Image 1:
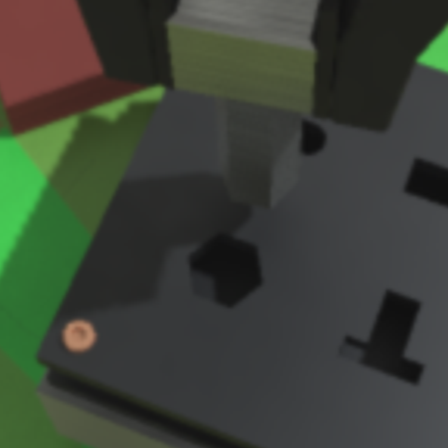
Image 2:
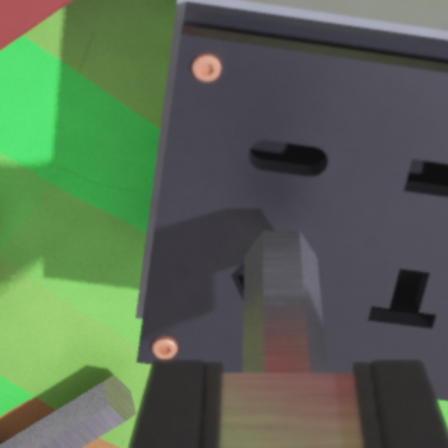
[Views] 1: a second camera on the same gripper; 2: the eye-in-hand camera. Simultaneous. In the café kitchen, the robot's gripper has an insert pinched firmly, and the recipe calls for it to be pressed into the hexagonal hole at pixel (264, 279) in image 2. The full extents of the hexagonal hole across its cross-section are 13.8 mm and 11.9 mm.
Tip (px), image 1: (258, 173)
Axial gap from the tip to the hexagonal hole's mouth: 0.0118 m
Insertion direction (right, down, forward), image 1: [0.01, 0.51, 0.86]
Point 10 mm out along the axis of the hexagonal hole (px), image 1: (223, 247)
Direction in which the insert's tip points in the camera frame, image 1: [0.01, 0.51, 0.86]
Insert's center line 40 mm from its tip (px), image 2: (286, 407)
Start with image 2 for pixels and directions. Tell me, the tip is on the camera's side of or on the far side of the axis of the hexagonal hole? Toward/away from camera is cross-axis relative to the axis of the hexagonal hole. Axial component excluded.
Camera's side
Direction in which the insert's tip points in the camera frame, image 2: [0.00, -0.45, 0.89]
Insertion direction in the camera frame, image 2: [0.00, -0.45, 0.89]
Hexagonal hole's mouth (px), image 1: (225, 269)
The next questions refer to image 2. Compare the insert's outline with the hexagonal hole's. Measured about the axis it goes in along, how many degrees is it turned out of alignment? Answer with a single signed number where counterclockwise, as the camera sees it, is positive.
+9.0 degrees
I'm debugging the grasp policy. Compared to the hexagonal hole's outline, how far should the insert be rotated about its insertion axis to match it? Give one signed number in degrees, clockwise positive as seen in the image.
9.0°
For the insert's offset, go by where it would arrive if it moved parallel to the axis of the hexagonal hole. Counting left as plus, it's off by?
-3.2 mm
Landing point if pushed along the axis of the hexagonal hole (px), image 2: (279, 223)
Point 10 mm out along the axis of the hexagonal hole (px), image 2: (265, 309)
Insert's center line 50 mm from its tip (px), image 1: (257, 17)
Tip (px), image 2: (280, 257)
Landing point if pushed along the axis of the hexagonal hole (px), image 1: (259, 201)
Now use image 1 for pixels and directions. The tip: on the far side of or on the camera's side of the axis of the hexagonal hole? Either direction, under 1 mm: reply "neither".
Far side
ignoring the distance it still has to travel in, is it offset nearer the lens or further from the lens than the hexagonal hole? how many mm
further from the lens, 12.3 mm
